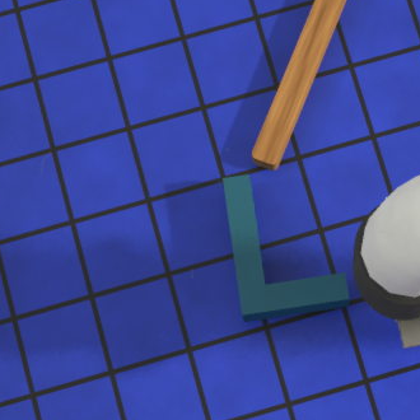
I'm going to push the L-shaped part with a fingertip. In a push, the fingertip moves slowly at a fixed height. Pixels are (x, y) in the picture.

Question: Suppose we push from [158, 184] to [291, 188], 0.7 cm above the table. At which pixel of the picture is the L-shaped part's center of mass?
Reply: [268, 265]

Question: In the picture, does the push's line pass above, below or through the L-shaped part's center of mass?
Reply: Above it

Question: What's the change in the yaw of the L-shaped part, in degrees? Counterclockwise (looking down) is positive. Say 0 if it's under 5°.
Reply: -44
